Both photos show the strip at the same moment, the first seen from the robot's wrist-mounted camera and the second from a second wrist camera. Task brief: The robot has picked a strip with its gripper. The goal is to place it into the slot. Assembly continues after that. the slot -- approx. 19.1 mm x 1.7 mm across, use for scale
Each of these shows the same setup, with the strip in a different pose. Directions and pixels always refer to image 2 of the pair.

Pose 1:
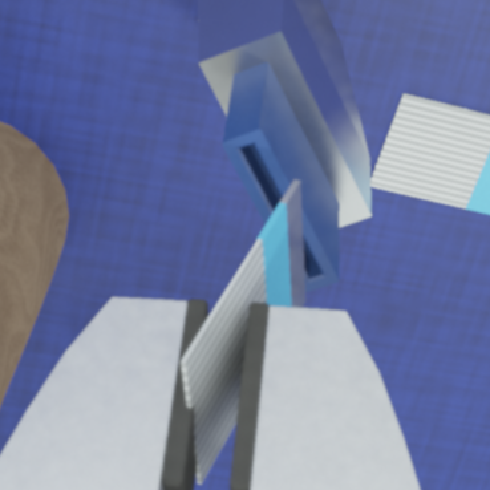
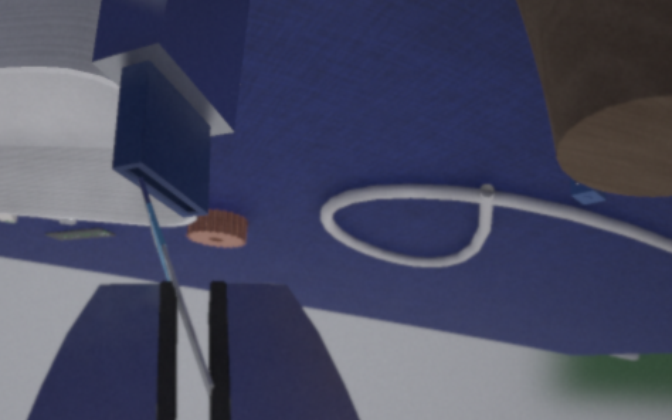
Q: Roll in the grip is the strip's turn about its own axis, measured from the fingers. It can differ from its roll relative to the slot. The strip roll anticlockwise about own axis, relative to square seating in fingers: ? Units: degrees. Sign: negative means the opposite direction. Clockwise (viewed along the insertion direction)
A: 3
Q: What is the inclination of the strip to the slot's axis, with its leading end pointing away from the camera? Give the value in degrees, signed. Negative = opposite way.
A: 11

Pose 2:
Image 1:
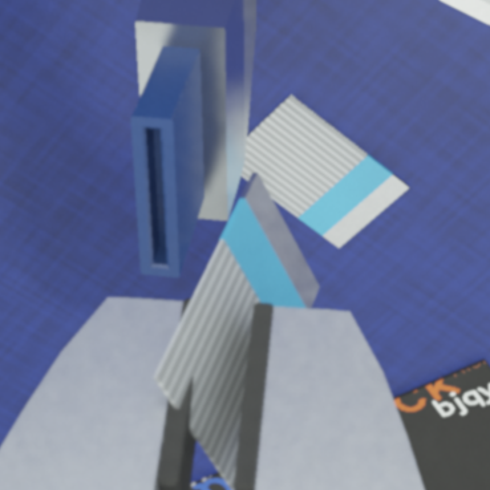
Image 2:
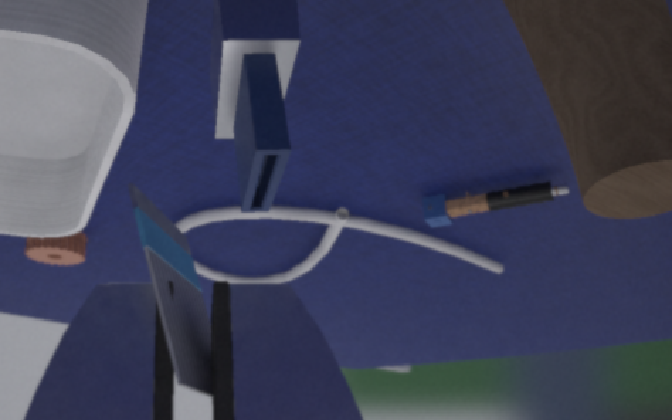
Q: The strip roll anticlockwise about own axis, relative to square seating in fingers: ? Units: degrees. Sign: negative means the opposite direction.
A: 23
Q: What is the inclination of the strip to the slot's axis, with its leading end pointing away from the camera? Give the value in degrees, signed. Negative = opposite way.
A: 11

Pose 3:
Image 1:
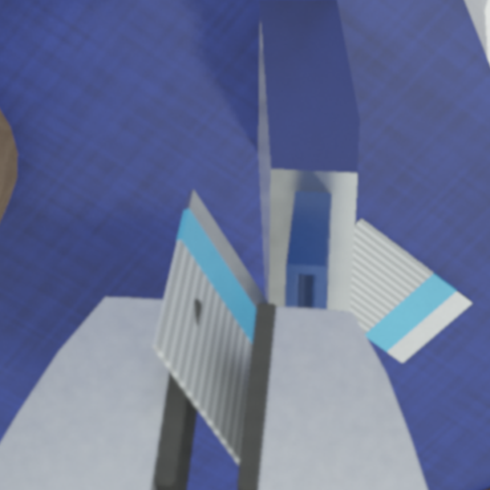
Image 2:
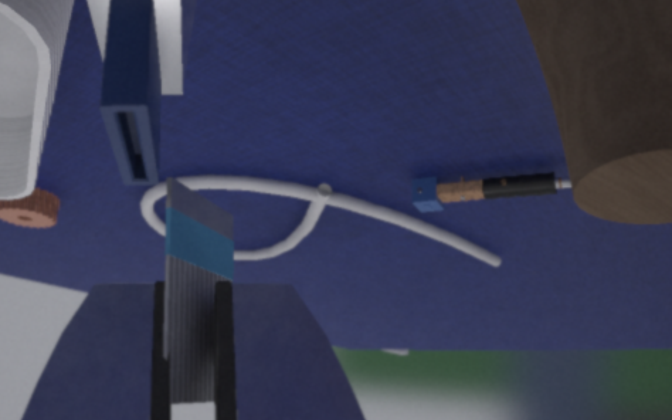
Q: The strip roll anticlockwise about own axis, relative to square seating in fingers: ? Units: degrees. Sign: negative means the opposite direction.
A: 30
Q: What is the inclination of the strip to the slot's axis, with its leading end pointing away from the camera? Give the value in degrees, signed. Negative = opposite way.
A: 0

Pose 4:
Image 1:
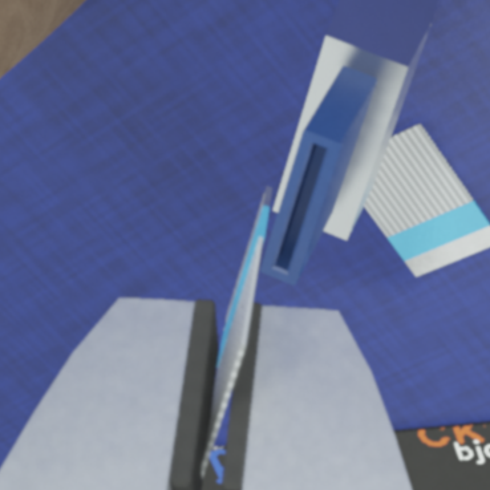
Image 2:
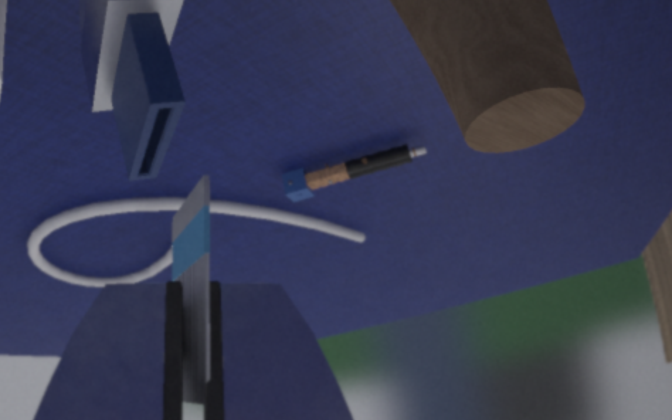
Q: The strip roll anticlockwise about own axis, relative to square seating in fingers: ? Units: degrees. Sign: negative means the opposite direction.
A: -14
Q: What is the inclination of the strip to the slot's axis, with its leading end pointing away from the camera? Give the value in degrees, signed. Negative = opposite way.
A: -1

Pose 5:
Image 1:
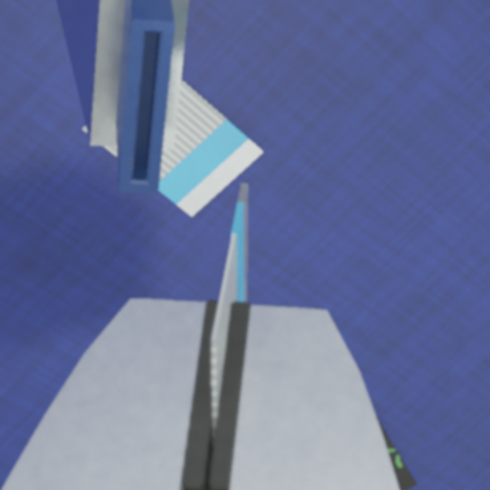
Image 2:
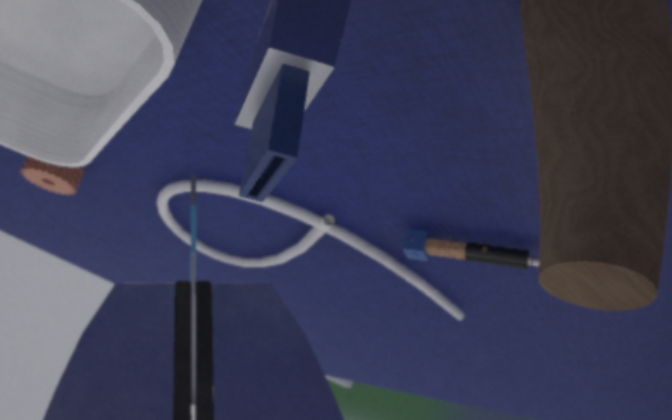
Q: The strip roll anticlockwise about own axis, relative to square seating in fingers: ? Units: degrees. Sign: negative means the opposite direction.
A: 0
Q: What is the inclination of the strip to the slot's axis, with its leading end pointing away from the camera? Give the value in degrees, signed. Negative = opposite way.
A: 0

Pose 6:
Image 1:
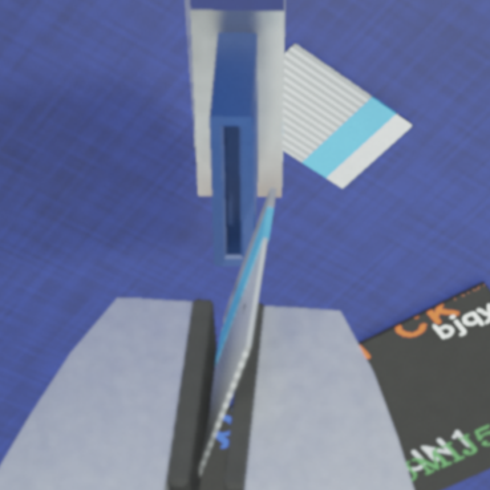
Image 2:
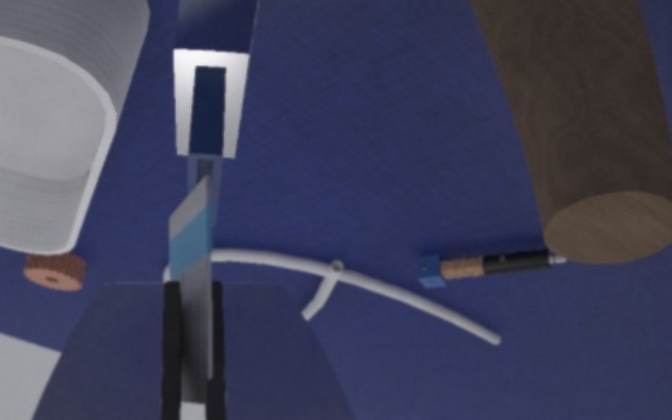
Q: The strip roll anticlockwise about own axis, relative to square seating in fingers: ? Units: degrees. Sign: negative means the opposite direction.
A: -16
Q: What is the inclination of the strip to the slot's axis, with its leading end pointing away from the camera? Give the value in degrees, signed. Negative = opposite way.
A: -9
